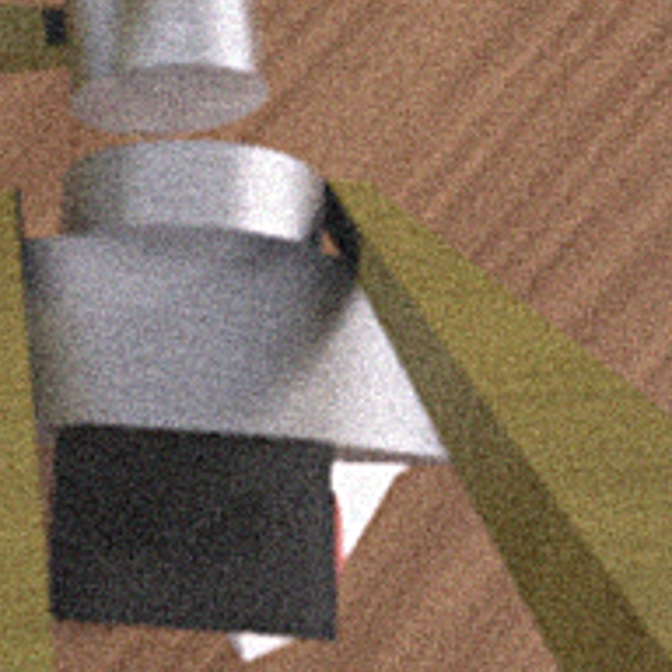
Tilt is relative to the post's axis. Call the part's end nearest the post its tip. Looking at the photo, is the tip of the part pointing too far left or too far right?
It's pointing too far right.
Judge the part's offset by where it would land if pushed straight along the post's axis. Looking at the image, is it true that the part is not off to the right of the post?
No
